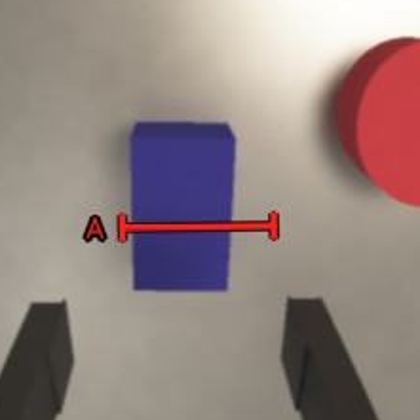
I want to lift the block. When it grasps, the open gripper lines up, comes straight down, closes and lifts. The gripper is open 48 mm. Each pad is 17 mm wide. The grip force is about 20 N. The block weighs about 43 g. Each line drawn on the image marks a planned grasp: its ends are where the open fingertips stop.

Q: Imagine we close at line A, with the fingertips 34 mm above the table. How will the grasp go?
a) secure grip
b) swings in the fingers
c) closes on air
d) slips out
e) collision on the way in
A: c
